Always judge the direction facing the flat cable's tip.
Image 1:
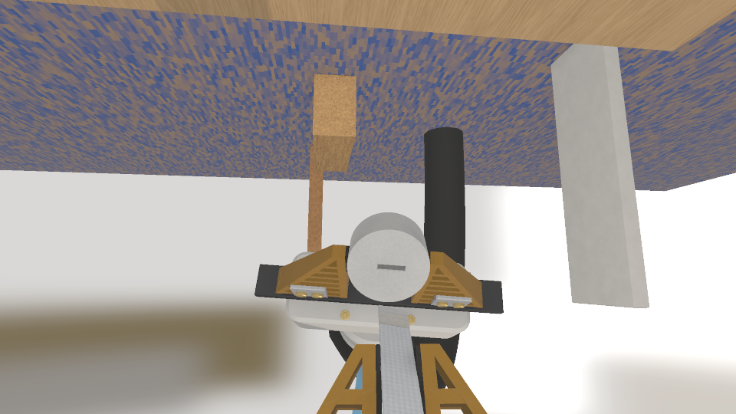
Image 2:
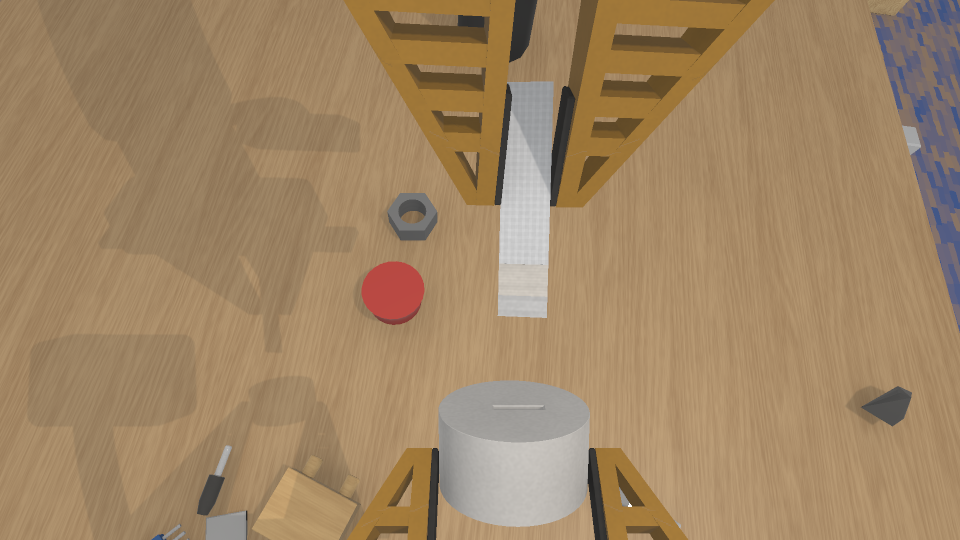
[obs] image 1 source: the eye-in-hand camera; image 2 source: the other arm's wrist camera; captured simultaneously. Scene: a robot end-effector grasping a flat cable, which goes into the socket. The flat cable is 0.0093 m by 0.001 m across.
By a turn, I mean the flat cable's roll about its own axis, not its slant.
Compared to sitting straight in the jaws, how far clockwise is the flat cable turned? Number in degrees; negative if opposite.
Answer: -12

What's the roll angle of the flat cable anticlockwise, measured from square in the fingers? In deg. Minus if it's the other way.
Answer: +12
